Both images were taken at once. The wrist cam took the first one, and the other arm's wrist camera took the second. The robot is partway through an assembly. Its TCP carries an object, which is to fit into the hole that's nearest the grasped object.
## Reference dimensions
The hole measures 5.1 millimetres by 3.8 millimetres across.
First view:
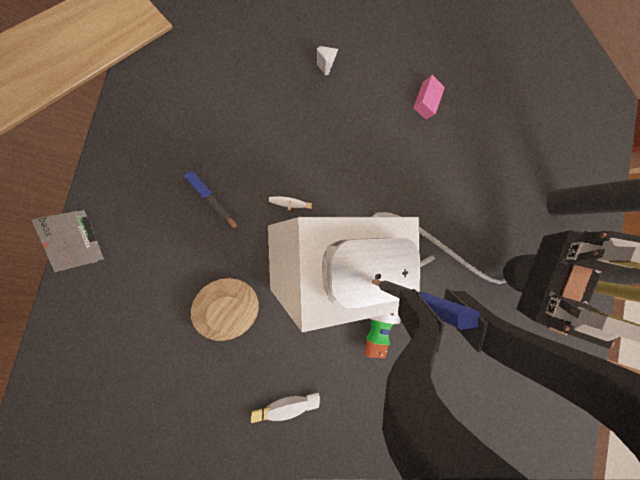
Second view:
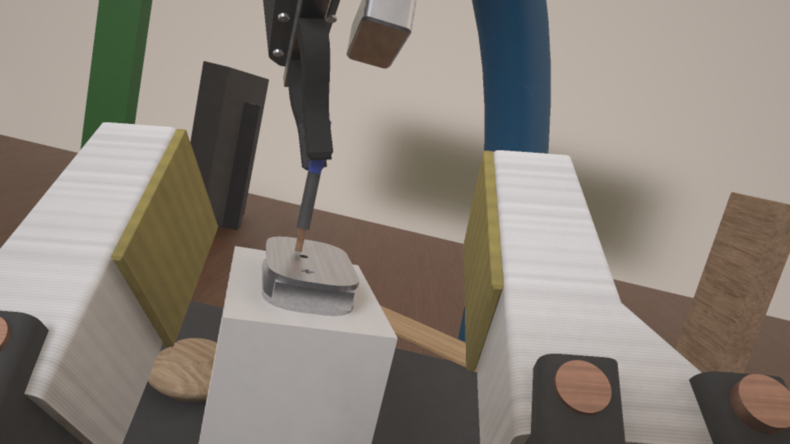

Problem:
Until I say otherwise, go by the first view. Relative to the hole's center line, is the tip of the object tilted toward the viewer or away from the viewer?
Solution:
Away

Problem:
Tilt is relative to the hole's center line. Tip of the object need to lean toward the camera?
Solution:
Yes

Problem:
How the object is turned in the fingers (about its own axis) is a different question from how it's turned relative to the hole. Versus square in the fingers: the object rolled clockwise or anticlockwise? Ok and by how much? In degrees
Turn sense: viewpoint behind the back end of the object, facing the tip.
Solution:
Hard to tell from this view: somewhere between 17 degrees clockwise and 21 degrees anticlockwise. I'd look again from closer, or from another side.

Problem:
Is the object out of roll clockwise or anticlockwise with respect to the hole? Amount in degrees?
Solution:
Hard to tell from this view: probably between 12 degrees clockwise and 26 degrees anticlockwise. A closer look or another angle would help.

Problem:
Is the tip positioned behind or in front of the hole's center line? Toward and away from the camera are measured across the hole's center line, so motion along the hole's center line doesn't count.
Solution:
In front
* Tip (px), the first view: x=375, y=281
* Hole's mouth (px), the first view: x=378, y=276
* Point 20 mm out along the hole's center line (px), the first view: x=402, y=283
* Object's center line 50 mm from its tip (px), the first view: x=440, y=308
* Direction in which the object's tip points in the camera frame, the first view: [-0.23, -0.01, 0.97]
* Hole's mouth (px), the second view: x=303, y=256
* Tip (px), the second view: x=298, y=251
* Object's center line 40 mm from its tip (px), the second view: x=315, y=166
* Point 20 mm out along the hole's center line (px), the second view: x=312, y=214
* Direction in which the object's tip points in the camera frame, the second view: [-0.21, 0.98, 0.02]
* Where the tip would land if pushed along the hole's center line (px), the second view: x=297, y=253
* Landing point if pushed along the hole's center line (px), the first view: x=373, y=281

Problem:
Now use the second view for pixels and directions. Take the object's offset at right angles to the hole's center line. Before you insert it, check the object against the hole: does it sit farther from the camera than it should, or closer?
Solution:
Farther

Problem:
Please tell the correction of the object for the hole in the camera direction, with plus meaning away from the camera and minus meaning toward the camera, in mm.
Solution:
-2.8 mm
